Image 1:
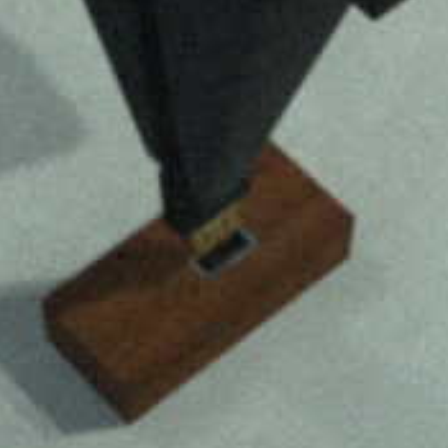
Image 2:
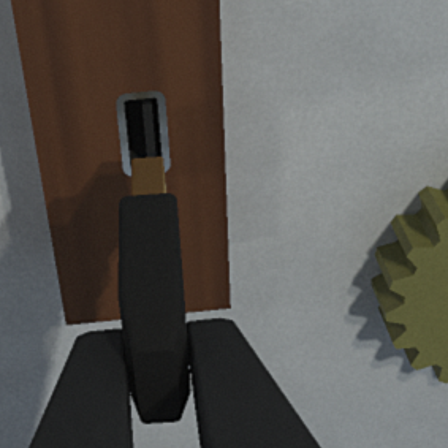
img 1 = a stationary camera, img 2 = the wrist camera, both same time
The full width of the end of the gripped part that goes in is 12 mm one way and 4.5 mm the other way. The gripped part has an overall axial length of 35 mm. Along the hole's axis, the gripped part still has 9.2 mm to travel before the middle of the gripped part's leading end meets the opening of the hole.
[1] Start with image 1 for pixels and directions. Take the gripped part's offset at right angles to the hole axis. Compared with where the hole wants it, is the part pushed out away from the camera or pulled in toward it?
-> Pulled in
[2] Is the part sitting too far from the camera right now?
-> No
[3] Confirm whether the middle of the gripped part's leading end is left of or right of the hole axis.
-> left
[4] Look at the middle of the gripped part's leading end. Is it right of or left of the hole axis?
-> left
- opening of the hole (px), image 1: (222, 251)
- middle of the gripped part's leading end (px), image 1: (210, 238)
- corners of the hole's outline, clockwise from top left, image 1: (193, 260), (236, 228), (252, 243), (208, 275)
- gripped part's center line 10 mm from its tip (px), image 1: (208, 211)
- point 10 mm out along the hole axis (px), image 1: (223, 225)
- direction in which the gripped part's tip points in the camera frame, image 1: [0.05, 0.58, 0.82]
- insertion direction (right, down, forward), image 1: [-0.02, 0.57, 0.82]
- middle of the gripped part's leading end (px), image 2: (150, 190)
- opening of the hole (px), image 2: (143, 134)
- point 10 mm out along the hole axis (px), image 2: (148, 172)
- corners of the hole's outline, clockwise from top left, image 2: (123, 100), (157, 97), (163, 167), (130, 170)
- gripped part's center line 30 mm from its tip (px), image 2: (156, 353)
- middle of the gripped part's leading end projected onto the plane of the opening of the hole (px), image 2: (146, 155)
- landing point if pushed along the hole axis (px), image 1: (210, 261)
